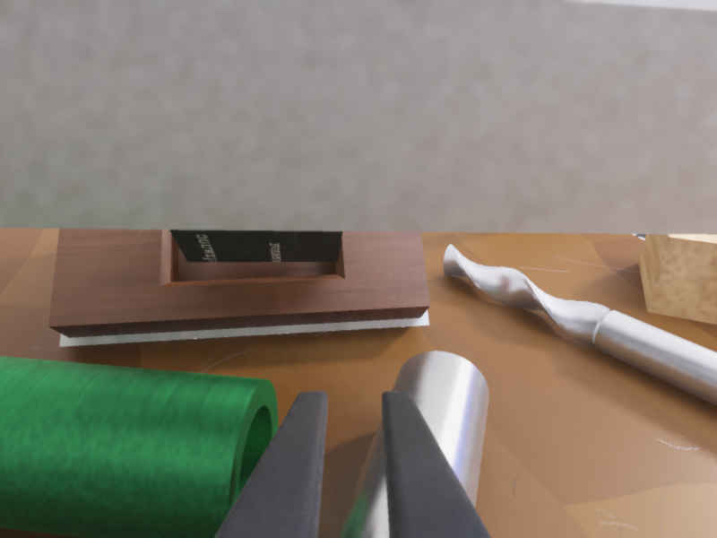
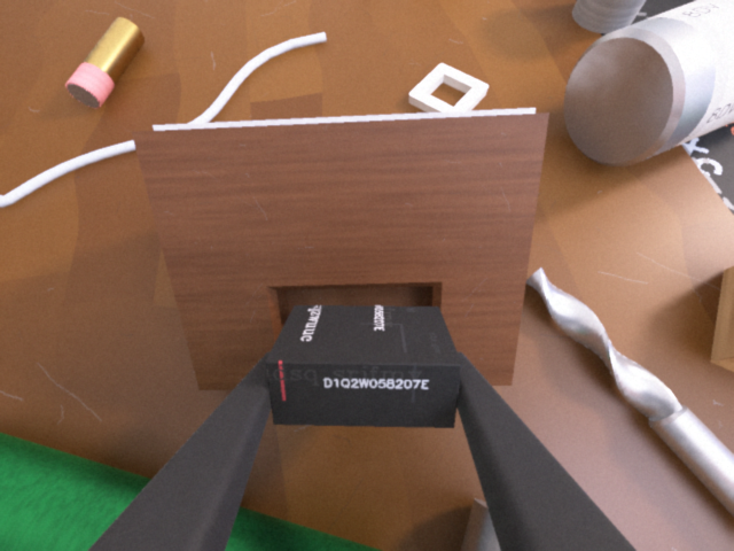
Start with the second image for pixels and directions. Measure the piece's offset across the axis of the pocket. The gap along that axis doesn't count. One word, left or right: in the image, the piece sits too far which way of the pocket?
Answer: right

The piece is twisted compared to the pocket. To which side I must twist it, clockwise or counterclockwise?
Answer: Counterclockwise

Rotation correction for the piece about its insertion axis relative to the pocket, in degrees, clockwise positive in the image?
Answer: -2.3
